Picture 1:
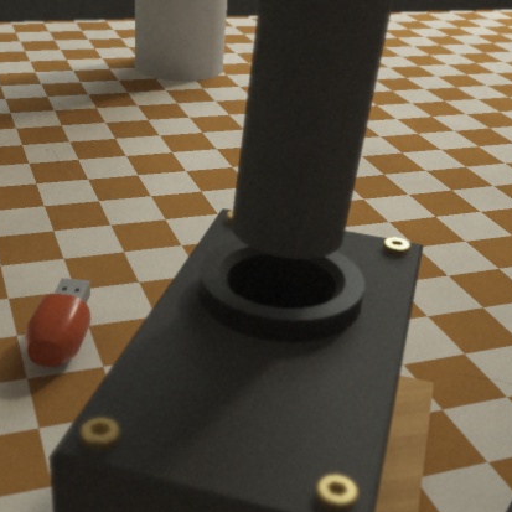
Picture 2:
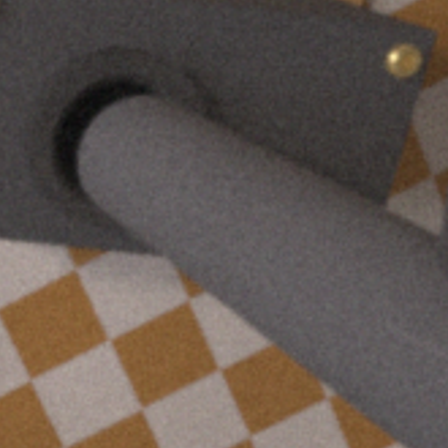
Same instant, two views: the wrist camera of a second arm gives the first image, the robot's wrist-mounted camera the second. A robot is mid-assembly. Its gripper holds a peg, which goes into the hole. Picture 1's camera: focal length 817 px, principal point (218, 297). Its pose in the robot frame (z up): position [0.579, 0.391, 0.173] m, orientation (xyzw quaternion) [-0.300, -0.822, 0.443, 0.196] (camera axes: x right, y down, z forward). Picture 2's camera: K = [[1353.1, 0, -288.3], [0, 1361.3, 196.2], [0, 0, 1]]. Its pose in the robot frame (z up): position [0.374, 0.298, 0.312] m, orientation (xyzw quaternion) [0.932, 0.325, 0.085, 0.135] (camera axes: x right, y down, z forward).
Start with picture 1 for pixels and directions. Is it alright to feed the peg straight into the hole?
No. Swing the peg's back end 3° to the left, pivoting on its tip. Then slide it straight in.
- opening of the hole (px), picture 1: (282, 274)
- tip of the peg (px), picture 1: (287, 230)
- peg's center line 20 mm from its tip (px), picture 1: (304, 125)
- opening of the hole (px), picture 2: (119, 142)
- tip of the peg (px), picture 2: (139, 157)
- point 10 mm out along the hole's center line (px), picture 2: (141, 159)
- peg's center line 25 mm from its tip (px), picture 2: (203, 198)
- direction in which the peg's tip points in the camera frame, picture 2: [-0.07, -0.26, 0.96]
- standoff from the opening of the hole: 9.2 mm
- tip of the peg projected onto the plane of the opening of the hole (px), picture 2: (119, 142)
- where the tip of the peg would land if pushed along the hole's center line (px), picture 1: (282, 274)
